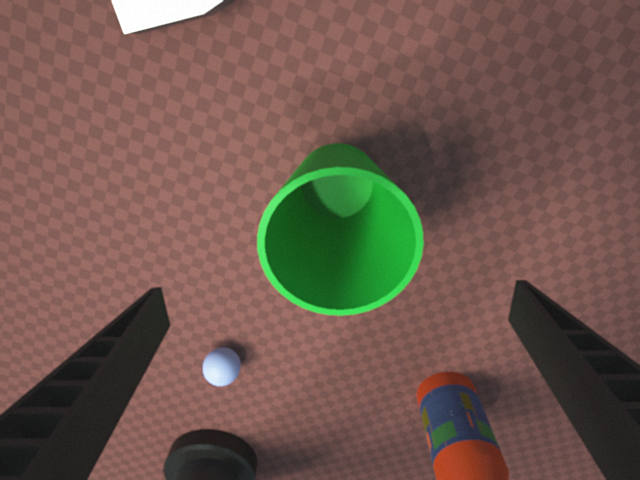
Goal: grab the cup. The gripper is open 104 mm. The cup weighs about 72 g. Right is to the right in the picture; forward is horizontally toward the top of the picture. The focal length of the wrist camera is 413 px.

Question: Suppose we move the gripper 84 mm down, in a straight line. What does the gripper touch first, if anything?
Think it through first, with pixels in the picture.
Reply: Path of the gripper's tip: [336, 303] to [334, 203]
Height above the table: 173 mm to 89 mm
Nothing is in the way.
Answer: Nothing
